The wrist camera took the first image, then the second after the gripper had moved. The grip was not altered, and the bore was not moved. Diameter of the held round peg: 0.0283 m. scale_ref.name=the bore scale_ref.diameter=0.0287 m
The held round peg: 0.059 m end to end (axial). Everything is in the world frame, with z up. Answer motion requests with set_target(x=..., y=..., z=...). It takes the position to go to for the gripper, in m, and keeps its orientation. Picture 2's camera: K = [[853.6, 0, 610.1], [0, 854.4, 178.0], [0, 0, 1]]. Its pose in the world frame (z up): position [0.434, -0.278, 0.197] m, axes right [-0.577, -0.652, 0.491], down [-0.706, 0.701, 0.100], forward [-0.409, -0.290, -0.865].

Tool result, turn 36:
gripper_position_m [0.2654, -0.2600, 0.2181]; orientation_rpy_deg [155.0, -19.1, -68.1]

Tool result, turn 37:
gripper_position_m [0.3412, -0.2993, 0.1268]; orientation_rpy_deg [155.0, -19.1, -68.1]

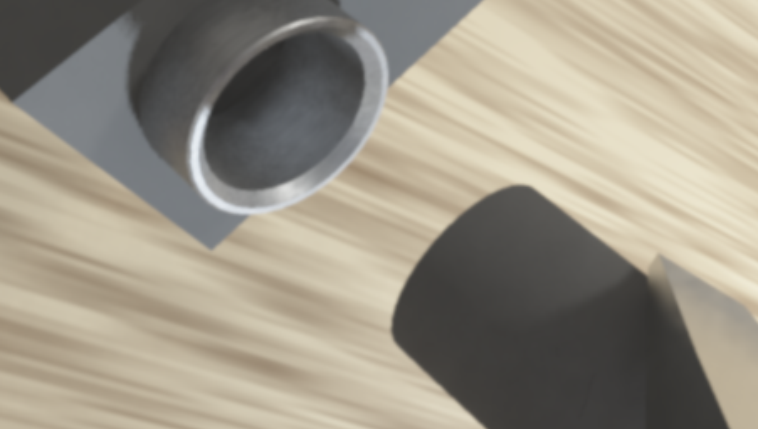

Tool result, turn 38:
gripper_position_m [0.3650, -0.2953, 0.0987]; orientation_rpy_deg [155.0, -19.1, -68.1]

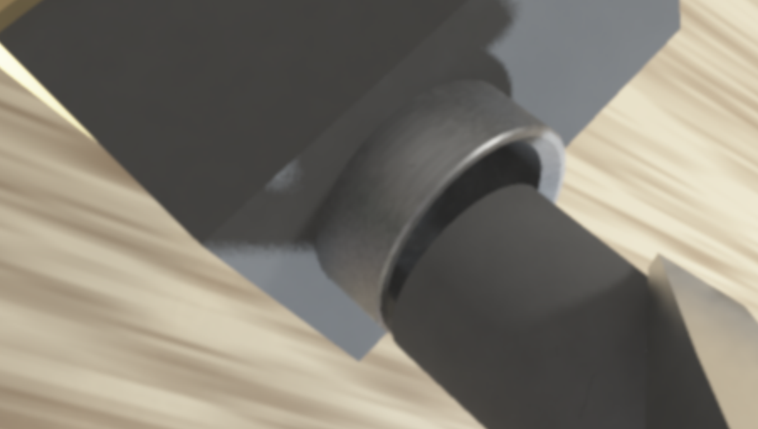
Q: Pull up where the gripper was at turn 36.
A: [0.2654, -0.2600, 0.2181]
